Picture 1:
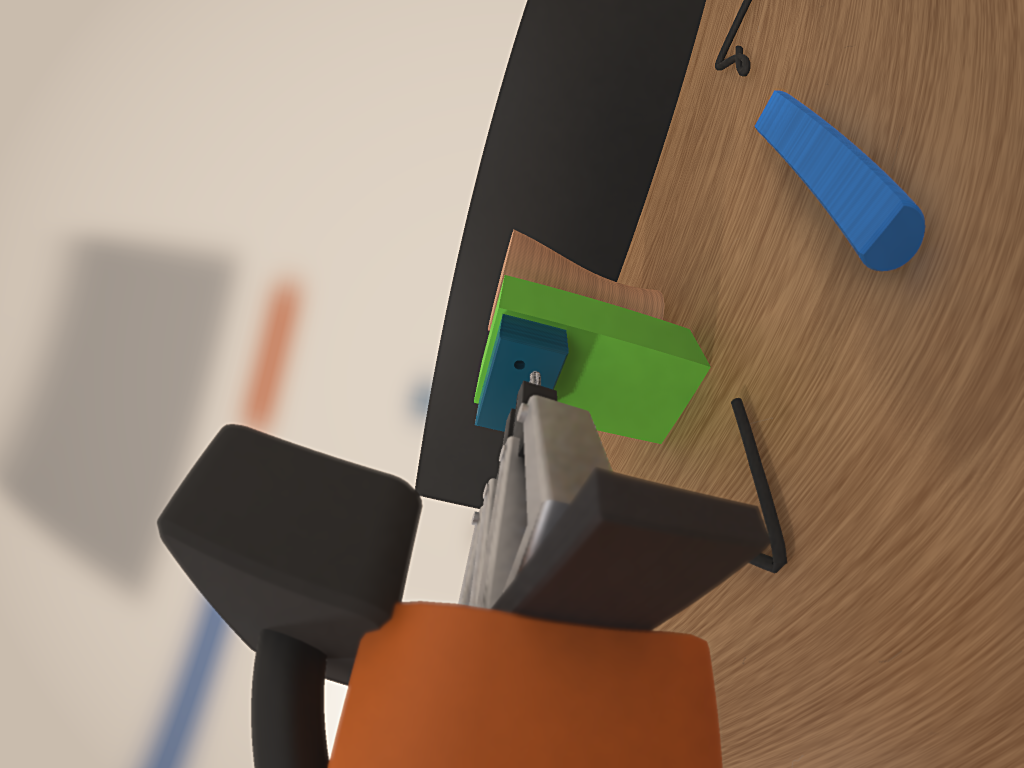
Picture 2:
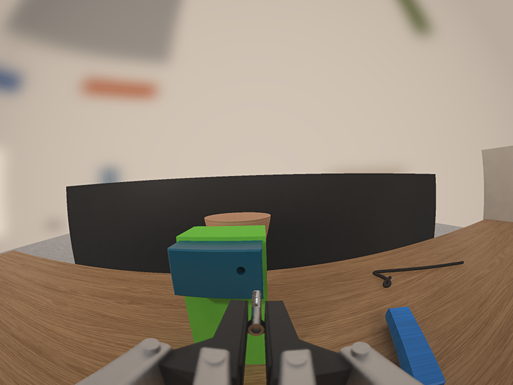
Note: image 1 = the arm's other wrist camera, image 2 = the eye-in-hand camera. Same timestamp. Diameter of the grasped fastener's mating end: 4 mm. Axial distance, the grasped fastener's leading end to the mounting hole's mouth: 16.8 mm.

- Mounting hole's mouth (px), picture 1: (519, 364)
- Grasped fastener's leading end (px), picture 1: (535, 375)
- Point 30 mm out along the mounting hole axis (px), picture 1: (516, 412)
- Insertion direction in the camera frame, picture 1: [0.06, -0.61, 0.79]
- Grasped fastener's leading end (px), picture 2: (256, 293)
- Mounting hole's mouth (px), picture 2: (240, 270)
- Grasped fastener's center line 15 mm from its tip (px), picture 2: (256, 310)
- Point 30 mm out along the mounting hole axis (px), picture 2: (233, 299)
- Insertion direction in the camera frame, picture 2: [0.03, -0.02, 1.00]
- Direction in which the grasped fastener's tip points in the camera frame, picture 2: [0.01, 0.01, 1.00]
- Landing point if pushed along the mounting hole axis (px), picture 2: (257, 278)
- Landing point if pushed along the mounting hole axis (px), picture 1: (535, 351)
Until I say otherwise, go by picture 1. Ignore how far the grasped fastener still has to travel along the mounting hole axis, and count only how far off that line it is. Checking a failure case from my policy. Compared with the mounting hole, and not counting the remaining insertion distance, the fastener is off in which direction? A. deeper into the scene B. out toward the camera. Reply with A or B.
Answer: B
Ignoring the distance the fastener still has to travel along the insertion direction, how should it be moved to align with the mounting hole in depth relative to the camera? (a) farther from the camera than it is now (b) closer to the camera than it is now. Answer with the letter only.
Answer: a
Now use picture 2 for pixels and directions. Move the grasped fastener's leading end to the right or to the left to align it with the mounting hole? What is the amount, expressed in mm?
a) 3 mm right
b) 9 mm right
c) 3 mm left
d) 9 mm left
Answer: d
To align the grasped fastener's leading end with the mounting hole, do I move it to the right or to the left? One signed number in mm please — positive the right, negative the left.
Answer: -9
